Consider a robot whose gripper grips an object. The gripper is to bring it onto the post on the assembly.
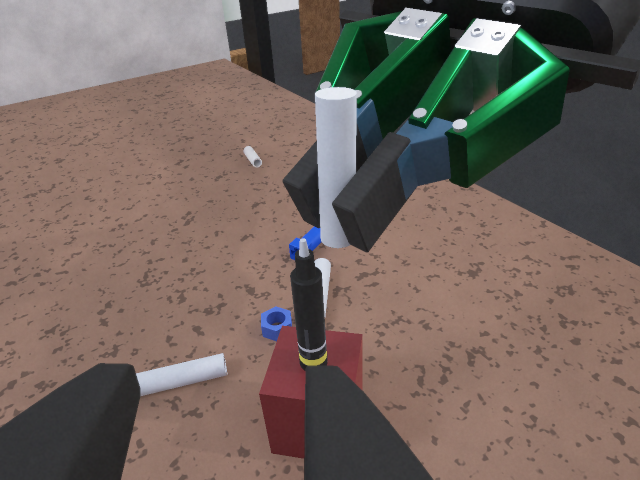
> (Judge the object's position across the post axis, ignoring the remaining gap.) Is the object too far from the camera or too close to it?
Too close to the camera, by 1.6 mm.

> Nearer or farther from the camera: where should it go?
farther

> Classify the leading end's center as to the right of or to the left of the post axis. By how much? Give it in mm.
13.4 mm right

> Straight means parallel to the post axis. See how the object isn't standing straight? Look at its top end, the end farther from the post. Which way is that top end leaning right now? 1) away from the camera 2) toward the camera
1

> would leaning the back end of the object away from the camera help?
no

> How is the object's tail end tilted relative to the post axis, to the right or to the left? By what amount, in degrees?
1.0 degrees right
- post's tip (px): (302, 240)
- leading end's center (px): (338, 238)
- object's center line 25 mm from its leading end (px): (337, 179)
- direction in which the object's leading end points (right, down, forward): [0.04, 0.83, 0.56]

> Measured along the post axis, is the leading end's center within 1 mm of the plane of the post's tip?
yes
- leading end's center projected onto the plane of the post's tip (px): (338, 240)
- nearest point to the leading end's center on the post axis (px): (302, 238)
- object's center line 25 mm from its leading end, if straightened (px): (336, 180)
